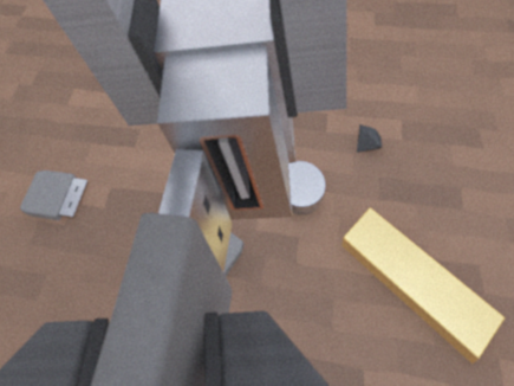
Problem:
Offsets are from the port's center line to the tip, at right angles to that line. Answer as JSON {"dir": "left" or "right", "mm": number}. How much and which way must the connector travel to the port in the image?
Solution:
{"dir": "right", "mm": 4.8}

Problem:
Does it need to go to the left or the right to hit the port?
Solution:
right

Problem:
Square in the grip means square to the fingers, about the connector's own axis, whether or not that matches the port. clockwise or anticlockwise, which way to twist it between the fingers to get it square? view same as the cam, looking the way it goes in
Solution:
clockwise

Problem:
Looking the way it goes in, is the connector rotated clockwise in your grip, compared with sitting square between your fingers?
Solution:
No

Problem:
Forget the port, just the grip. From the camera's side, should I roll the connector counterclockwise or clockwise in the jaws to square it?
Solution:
clockwise

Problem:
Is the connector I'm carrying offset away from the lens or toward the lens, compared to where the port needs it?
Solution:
It's offset away from the lens.

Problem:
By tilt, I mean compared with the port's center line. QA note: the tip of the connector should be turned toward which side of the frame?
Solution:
Left

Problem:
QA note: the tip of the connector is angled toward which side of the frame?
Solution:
Right

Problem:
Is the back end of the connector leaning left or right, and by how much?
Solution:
Left, 9°
